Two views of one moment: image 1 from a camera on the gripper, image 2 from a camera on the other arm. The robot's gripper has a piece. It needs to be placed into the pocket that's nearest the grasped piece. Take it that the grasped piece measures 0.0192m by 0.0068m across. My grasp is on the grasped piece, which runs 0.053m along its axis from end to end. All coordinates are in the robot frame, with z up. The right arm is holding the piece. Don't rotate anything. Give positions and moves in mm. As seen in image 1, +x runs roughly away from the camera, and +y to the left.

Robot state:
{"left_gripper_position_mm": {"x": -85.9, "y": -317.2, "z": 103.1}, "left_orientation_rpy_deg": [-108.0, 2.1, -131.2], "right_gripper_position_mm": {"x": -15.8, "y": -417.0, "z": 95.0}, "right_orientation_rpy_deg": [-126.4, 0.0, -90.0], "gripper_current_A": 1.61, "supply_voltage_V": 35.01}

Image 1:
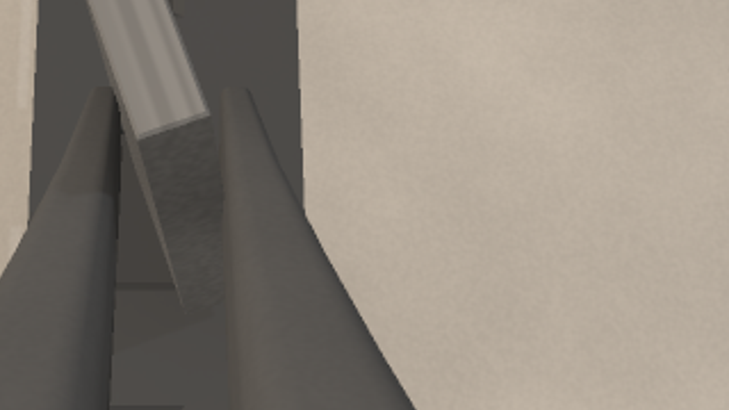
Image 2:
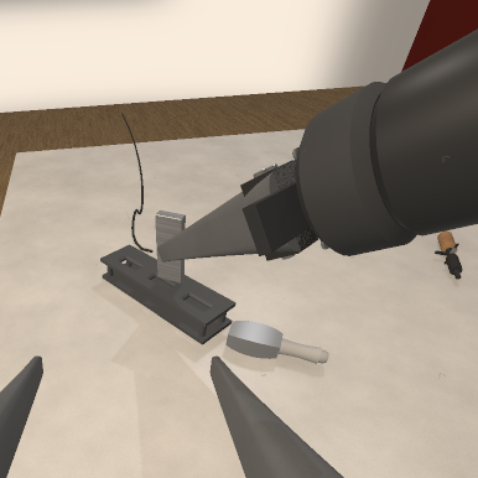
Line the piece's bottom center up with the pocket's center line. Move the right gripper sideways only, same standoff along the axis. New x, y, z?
{"x": -10.6, "y": -411.5, "z": 95.0}
